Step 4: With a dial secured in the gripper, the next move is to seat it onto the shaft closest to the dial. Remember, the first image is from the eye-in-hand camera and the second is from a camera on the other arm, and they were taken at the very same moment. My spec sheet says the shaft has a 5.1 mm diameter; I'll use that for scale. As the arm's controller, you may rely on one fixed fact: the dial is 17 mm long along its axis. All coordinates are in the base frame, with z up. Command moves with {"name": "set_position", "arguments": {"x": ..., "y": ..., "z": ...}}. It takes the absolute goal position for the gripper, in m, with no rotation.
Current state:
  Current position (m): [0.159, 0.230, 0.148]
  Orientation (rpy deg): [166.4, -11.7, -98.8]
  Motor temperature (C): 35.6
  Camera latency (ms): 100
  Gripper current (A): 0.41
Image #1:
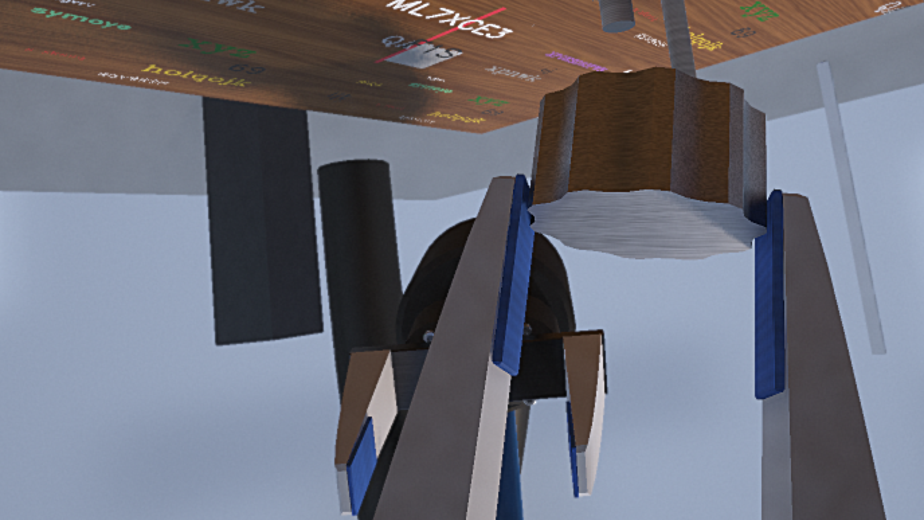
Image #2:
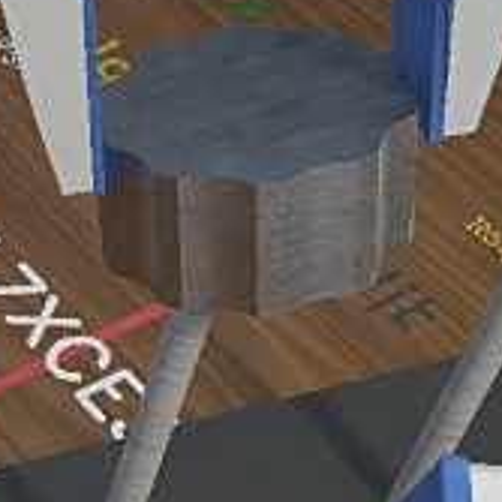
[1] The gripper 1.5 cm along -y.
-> {"name": "set_position", "arguments": {"x": 0.159, "y": 0.215, "z": 0.148}}
